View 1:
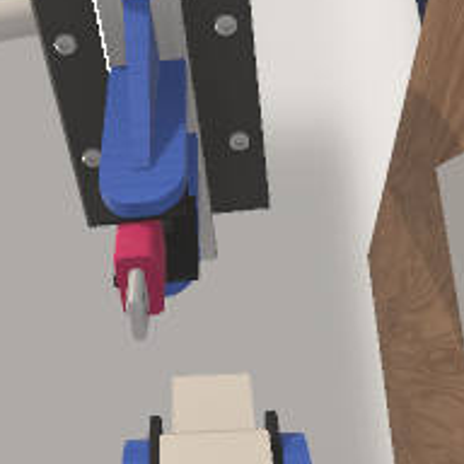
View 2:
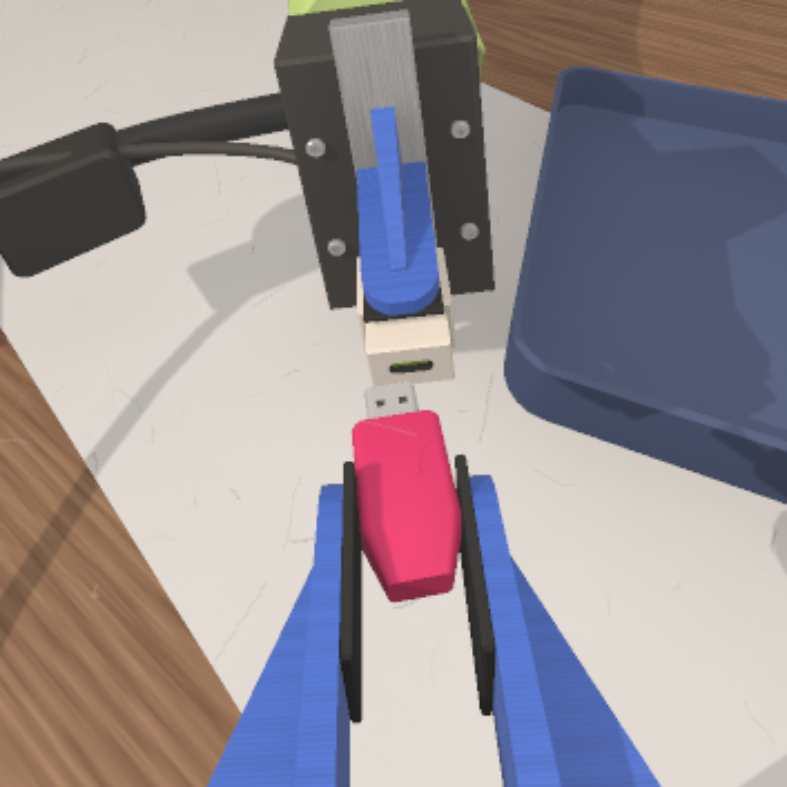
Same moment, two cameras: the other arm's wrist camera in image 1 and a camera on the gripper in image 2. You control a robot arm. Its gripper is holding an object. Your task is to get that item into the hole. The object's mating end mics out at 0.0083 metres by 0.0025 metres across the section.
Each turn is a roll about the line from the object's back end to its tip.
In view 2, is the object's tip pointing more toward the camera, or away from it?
Away
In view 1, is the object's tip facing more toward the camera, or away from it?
Toward
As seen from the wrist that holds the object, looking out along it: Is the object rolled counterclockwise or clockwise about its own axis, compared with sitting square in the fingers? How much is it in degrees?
0°
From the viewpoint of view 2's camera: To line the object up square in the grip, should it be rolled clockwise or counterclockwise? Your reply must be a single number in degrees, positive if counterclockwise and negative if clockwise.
0
